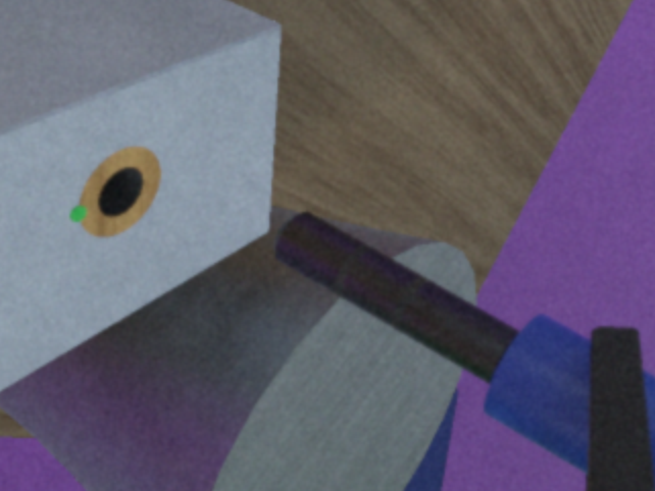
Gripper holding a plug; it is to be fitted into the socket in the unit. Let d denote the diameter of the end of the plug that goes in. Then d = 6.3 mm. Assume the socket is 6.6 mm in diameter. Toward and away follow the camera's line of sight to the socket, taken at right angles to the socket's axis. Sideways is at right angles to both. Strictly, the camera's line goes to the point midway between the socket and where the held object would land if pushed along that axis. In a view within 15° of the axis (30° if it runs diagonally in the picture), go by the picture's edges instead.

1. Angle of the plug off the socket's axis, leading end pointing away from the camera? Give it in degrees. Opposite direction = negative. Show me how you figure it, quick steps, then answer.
If it were straight, the plug would be seen about 59° from end-on
It's seen about 63° from end-on
Its tail end leans 63 - 59 = 4° away from the camera, so its leading end points towards the camera
So: -4
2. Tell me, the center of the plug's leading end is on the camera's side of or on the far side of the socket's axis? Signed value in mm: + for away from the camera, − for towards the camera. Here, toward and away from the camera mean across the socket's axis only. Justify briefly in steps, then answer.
Leading end at [288, 232], socket at [121, 192]
Gap along the axis ≈ 23.7 mm
Pushed straight in, it lands at [129, 149]
Its miss has a component of 16.1 px towards the camera
Scale that way ≈ 5.74 px/mm
Offset = 16.1 / 5.74 = 2.8 mm
So: -2.8
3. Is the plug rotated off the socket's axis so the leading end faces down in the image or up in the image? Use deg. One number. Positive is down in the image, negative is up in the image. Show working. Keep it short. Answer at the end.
Leading end at [288, 232]
30 mm back along its center line: [515, 363]
If it were straight, that would be at [516, 352]
The difference has a component of 9.7 px down in the image
At about 9.84 px/mm, that's 9.7 / 9.84 = 1.0 mm
Its tail end leans asin(1.0 / 30) = 2° that way, so its leading end points up in the image
So: -2
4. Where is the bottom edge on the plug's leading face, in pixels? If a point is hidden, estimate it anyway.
[277, 250]
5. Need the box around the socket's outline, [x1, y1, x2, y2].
[97, 166, 143, 217]
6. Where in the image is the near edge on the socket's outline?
[104, 183]
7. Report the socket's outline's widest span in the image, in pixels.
58
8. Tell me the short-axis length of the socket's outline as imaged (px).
37
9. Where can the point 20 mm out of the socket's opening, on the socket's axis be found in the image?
[251, 262]
